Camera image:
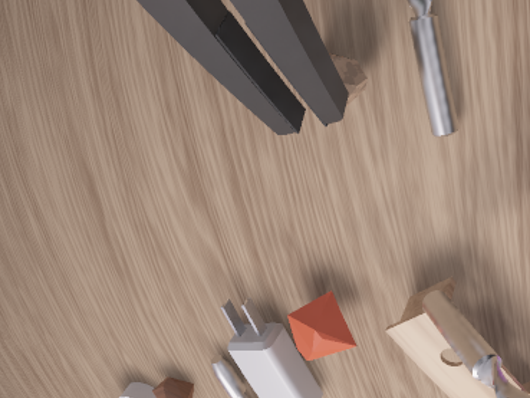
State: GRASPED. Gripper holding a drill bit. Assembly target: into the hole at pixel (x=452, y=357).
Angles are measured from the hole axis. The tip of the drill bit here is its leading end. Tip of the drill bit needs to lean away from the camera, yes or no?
No
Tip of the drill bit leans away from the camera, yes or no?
Yes
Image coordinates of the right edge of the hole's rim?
[464, 361]
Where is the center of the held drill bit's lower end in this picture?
[433, 301]
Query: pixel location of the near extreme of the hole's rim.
[455, 349]
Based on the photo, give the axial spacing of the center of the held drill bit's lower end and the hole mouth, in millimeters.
5.1
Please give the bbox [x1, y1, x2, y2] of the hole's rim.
[439, 348, 465, 366]
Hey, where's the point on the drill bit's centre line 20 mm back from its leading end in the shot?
[460, 334]
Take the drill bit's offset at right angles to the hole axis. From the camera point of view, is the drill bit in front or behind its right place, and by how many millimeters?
In front, 27.6 mm
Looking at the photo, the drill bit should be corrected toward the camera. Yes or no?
No
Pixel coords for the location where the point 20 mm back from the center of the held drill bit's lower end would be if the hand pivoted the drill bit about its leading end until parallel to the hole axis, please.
[420, 342]
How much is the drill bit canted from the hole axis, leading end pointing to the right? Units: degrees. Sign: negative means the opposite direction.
-32
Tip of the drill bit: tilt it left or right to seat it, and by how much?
Right by 32°
